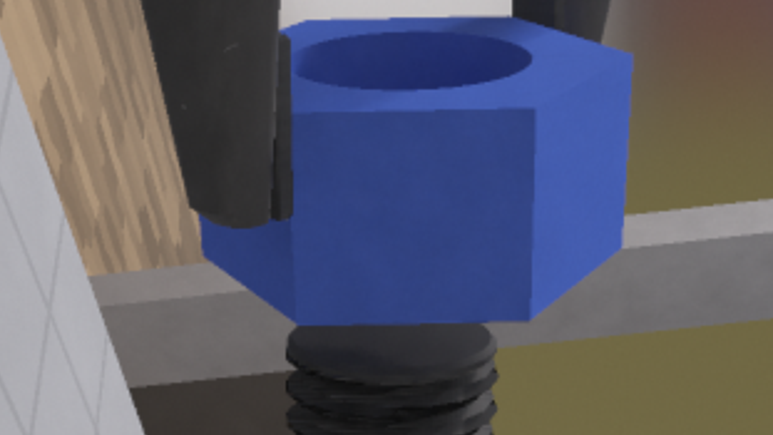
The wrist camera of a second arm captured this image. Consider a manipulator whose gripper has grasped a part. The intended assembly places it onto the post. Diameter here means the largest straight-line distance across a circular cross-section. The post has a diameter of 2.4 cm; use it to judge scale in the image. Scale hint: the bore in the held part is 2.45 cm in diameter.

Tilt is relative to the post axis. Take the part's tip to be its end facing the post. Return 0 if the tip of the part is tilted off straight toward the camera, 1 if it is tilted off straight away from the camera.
1
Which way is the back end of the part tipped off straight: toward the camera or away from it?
The back end is tipped toward the camera.
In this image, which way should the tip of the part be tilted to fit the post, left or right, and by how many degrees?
Left, 2 degrees
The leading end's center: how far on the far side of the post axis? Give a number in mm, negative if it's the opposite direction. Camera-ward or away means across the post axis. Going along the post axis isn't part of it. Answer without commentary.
-1.2
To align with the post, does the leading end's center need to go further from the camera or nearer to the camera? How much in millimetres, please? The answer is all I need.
further, 1.2 mm
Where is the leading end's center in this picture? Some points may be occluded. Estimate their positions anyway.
(411, 254)
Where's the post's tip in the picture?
(391, 334)
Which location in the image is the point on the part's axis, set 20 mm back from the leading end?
(409, 63)
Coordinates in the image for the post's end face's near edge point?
(390, 367)
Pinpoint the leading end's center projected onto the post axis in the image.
(392, 251)
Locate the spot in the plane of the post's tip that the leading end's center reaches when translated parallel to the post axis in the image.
(410, 338)
